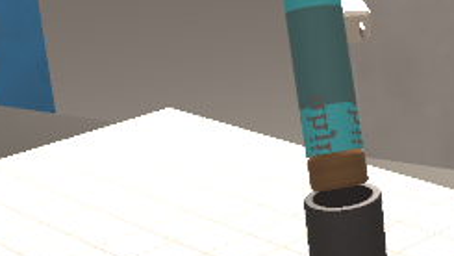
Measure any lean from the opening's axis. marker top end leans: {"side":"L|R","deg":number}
{"side":"L","deg":3}

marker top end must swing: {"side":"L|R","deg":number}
{"side":"R","deg":3}

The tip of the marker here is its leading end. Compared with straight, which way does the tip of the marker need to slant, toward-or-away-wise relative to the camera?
Away from the camera

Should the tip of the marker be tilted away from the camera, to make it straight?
Yes

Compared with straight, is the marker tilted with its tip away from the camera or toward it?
It's tilted with its tip toward the camera.
